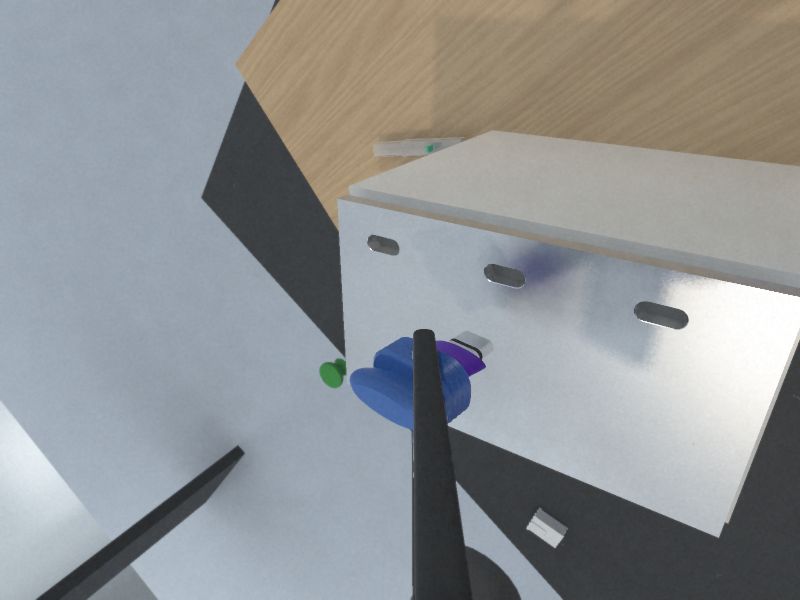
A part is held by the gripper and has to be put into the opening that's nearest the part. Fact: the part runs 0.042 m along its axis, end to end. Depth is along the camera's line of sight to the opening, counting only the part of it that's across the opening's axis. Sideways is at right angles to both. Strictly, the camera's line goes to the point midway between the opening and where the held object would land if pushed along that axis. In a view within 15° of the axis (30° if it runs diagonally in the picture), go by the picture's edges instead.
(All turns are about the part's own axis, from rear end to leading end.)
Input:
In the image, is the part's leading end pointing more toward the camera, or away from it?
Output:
away

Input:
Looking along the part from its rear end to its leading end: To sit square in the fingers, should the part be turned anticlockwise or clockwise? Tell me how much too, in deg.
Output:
0°
